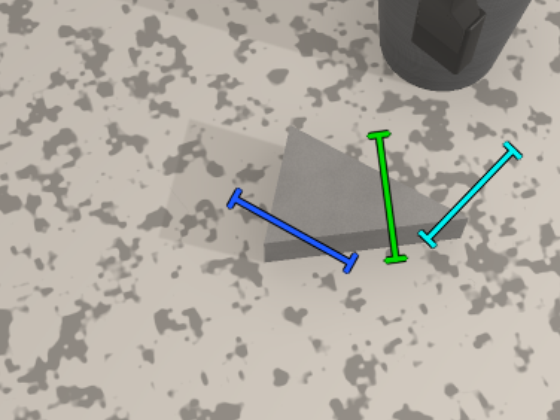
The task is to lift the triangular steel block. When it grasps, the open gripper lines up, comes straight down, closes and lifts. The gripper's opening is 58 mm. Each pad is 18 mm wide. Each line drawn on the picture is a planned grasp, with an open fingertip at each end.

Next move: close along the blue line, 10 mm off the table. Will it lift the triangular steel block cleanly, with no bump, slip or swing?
No.
